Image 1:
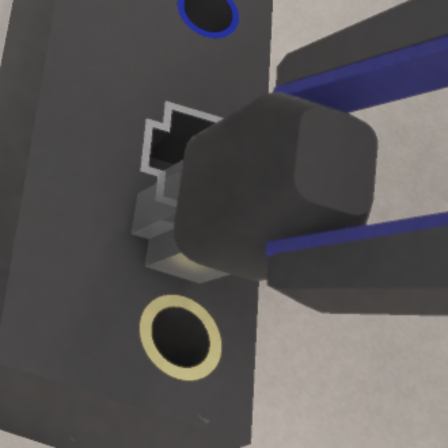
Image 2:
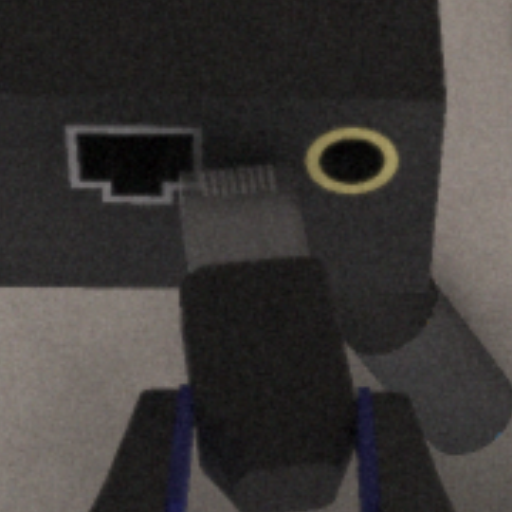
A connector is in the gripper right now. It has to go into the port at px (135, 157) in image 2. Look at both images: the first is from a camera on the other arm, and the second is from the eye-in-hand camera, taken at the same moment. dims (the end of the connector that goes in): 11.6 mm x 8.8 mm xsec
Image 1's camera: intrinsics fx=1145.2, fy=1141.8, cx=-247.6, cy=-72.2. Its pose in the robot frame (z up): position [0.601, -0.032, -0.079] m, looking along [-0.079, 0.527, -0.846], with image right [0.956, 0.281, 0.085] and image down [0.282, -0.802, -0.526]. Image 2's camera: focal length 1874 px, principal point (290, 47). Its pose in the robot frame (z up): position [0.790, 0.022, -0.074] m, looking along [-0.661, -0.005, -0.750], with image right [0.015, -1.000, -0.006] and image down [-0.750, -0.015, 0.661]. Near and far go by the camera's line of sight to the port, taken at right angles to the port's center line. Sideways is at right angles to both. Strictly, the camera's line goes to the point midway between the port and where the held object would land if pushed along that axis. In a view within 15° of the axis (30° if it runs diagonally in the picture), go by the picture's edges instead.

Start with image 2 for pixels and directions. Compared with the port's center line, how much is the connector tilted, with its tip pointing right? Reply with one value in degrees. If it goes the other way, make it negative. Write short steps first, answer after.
Tip at (235, 187)
30 mm back along its center line: (275, 419)
If it were straight, that would be at (225, 420)
The difference has a component of 49.1 px right
At about 10.77 px/mm, that's 49.1 / 10.77 = 4.6 mm
Its rear end leans asin(4.6 / 30) = 9° that way, so its tip points left
Final answer: -9
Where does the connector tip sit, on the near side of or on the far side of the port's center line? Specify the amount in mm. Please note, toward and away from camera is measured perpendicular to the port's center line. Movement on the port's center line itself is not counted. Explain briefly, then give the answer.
Image 2: tip at (235, 187), port at (135, 157)
Image 1: tip at (178, 227), port at (195, 160)
Let g be the gap along the axis, d the offset away from image 2's camera, and s the offset to the right in image 2
s ≈ 10.6 mm
In image 2 it looks 2.2 mm out along the axis: 0.71 g + 0.71 d - 0.03 s = 2.2
In image 1 it looks -7.1 mm out along the axis: 0.54 g - 0.45 d - 0.71 s = -7.1
Solving: g = 2.0 mm, d = 1.5 mm
Final answer: 1.5 mm to the far side
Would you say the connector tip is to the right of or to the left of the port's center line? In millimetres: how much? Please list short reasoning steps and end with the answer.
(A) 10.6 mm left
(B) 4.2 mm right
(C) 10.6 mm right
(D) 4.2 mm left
Tip at (235, 187), port at (135, 157)
Gap along the axis ≈ 2.1 mm
Pushed straight in, it lands at (235, 173)
Its miss has a component of 101.0 px right
Scale that way ≈ 9.53 px/mm
Offset = 101.0 / 9.53 = 10.6 mm
Final answer: C
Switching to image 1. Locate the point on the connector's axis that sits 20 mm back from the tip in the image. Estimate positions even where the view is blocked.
(250, 197)
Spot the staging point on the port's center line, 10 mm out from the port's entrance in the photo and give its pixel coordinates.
(229, 130)
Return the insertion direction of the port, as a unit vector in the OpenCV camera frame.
[-0.09, 0.53, 0.85]
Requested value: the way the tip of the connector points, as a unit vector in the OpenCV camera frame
[-0.04, 0.40, 0.92]
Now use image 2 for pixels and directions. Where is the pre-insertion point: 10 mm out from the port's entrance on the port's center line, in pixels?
(128, 227)
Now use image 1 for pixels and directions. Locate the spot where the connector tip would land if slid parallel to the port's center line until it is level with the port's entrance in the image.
(171, 232)
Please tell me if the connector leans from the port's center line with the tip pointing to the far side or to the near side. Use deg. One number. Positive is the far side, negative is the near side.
+7
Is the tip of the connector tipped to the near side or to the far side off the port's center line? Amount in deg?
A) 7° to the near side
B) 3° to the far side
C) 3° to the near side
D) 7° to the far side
D
